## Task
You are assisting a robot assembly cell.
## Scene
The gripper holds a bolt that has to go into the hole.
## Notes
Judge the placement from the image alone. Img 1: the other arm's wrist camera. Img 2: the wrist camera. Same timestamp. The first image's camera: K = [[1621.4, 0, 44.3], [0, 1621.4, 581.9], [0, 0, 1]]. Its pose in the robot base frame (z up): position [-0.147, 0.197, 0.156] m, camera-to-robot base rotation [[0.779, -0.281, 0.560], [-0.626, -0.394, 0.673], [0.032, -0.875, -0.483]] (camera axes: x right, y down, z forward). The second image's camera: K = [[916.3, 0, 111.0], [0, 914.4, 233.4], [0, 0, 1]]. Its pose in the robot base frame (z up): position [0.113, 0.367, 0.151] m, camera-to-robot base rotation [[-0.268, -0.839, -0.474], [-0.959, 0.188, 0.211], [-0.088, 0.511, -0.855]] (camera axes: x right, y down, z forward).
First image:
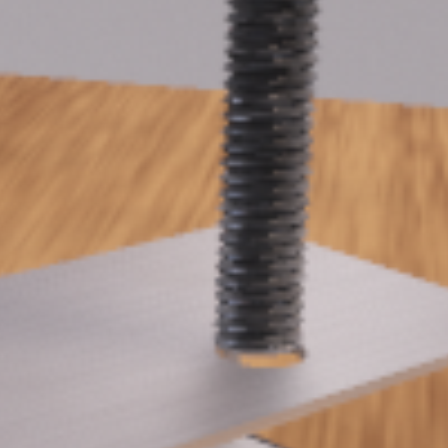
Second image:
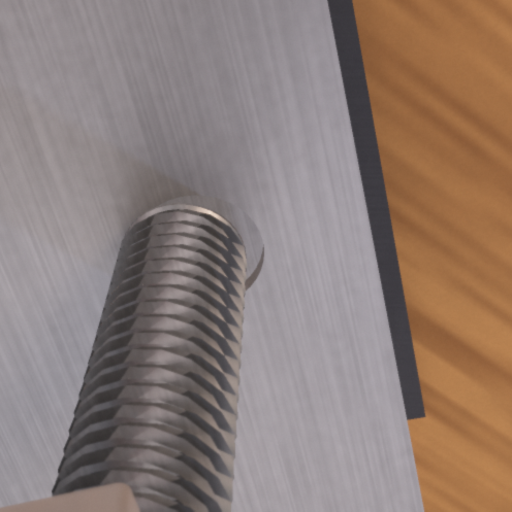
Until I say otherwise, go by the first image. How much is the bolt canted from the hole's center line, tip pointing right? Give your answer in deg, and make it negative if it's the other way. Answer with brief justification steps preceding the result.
Tip at [257, 343]
50 mm back along its center line: [271, 48]
If it were straight, that would be at [286, 51]
The difference has a component of 16.1 px left
At about 6.18 px/mm, that's 16.1 / 6.18 = 2.6 mm
Its back end leans asin(2.6 / 50) = 3° that way, so its tip points right
Answer: 3

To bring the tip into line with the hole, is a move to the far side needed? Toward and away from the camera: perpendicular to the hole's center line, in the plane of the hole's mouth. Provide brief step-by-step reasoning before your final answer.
The first image: tip at [257, 343], hole at [260, 350]
The second image: tip at [183, 254], hole at [196, 254]
Let g be the gap along the axis, d the offset away from the first image's camera, and s the offset to the right in the first image
s ≈ -0.7 mm
In the first image it looks 1.1 mm out along the axis: 0.94 g + 0.35 d = 1.1
In the second image it looks -1.6 mm across the axis (right is positive): -0.83 d + 0.56 s = -1.6
Solving: g = 0.6 mm, d = 1.5 mm
Answer: No

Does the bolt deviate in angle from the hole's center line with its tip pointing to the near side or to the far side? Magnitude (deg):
Near side, 3°

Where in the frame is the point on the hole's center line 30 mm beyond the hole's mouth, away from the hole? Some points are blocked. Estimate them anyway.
[278, 181]

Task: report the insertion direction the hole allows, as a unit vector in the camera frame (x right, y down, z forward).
[-0.03, 0.87, 0.48]

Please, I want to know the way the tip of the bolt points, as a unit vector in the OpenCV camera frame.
[0.01, 0.90, 0.43]

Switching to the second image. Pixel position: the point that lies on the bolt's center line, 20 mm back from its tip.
[166, 357]

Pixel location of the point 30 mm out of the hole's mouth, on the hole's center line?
[194, 419]

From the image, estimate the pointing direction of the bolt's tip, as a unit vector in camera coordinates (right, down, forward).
[0.16, -0.52, 0.84]

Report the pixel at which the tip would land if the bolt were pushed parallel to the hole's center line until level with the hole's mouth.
[183, 252]

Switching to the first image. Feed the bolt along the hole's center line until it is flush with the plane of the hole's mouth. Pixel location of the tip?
[257, 347]

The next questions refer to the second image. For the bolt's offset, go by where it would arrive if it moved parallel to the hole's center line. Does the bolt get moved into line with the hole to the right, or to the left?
right
